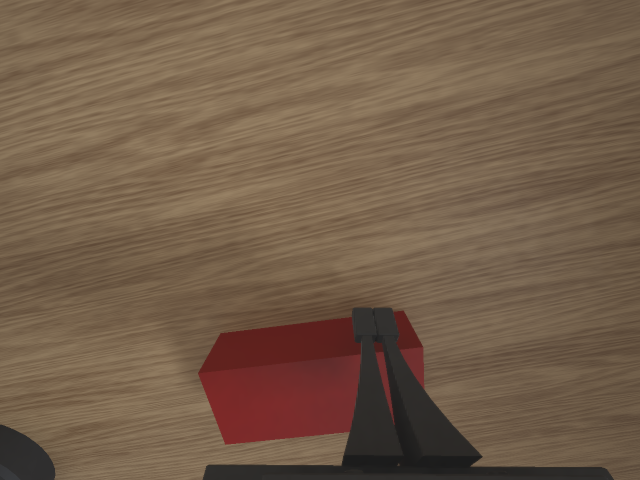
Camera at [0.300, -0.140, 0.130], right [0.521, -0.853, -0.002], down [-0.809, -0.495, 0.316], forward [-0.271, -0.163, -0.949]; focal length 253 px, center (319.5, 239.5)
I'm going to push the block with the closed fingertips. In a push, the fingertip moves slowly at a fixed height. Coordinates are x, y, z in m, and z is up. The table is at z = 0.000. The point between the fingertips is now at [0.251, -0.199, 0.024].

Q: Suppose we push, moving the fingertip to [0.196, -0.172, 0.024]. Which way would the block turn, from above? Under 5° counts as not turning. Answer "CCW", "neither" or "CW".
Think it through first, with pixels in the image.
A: The push goes from [371, 311] to [269, 365].
In the image, it goes mostly left.
The center of mass is at [316, 376]. Projected to the push's height, it's at [316, 389].
The push's line passes above the center of mass.
Pushing left, above the center of mass, turns it counterclockwise.
Answer: CCW
